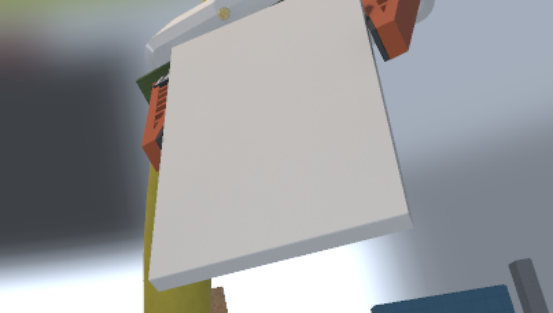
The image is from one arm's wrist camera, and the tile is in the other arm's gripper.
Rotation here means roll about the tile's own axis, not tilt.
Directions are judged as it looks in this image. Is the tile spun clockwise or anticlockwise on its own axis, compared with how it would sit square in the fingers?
clockwise
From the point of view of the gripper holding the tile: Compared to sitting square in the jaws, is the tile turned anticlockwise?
yes
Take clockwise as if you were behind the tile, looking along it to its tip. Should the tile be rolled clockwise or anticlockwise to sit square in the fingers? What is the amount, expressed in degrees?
clockwise, 3°
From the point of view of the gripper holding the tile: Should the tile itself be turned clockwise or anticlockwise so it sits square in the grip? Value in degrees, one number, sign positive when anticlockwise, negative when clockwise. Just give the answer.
-3
